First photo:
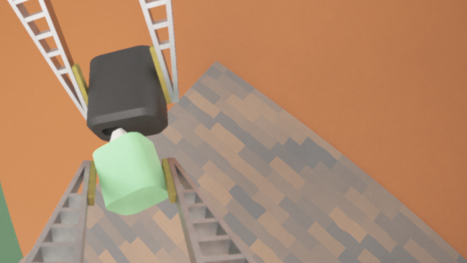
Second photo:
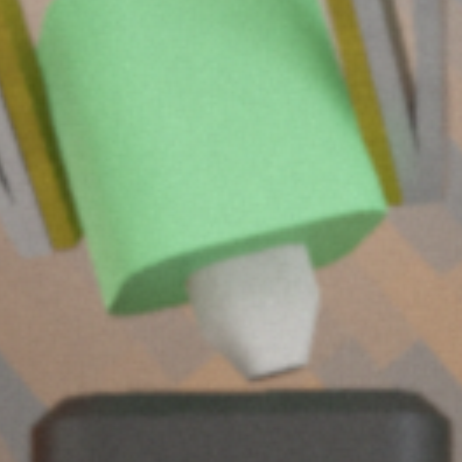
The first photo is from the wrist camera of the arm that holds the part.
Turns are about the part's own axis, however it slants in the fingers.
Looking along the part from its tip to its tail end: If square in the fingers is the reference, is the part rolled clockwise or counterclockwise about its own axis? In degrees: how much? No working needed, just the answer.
Clockwise, 32°

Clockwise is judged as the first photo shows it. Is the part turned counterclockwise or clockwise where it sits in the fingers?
Counterclockwise

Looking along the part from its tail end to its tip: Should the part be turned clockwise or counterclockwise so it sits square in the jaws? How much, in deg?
Clockwise, 32°

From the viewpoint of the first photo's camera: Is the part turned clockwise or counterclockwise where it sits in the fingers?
Counterclockwise
